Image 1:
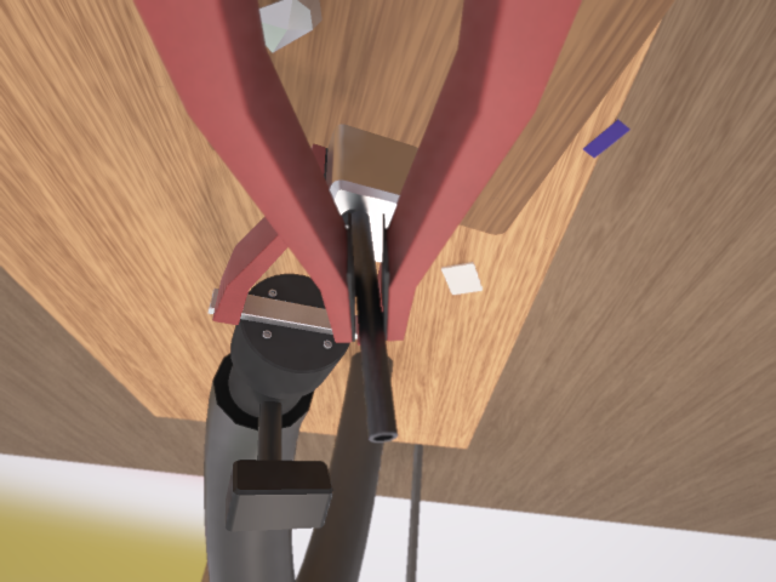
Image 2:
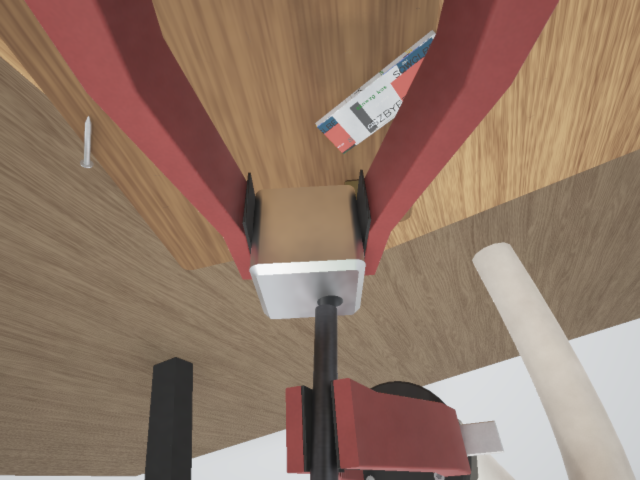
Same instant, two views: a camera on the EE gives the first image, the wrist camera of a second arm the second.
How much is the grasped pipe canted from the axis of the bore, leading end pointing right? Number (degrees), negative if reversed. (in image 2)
4

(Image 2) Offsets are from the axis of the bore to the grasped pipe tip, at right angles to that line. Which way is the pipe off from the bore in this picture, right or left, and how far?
Left, 2 mm

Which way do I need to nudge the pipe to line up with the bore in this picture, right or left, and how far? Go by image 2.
Right, 2 mm

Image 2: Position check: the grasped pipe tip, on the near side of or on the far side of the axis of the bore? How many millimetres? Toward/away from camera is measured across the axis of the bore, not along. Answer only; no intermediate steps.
far side, 2 mm

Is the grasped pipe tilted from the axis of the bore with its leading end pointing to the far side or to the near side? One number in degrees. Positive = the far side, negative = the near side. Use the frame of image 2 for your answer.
-1
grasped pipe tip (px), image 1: (359, 219)
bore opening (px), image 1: (353, 218)
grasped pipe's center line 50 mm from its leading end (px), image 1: (373, 344)
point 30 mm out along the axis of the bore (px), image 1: (353, 286)
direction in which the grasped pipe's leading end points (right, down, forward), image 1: [-0.12, -0.81, 0.57]
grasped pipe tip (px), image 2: (326, 309)
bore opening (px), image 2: (330, 301)
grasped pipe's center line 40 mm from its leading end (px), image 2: (324, 441)
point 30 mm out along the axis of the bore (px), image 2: (336, 394)
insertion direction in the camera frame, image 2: [-0.05, -0.80, 0.60]
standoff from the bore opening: 2 mm
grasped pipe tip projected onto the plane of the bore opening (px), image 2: (325, 304)
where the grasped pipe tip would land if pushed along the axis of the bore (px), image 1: (359, 215)

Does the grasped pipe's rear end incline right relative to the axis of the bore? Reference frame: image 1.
yes

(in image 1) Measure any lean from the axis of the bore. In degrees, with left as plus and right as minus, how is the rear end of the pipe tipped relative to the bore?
-4°
